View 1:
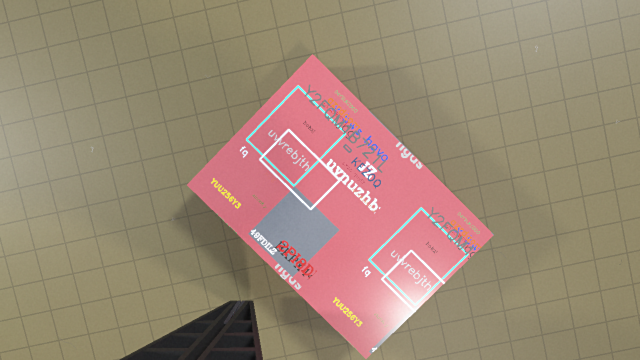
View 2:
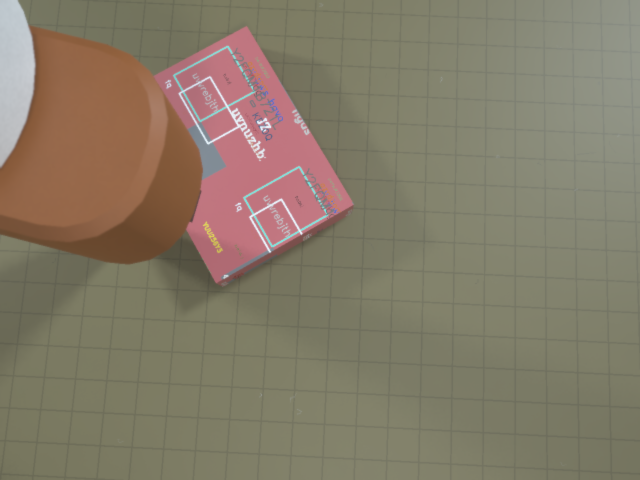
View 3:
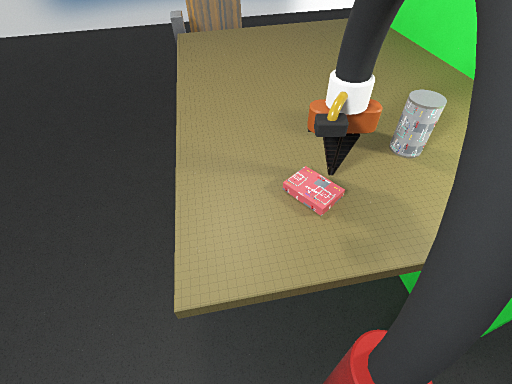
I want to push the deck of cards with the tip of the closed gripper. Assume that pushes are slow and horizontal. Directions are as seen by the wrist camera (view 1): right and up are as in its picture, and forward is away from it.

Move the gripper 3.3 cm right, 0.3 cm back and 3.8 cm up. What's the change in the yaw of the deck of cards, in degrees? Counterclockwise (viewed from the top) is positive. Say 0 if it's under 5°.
0

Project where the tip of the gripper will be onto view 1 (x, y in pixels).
[323, 219]
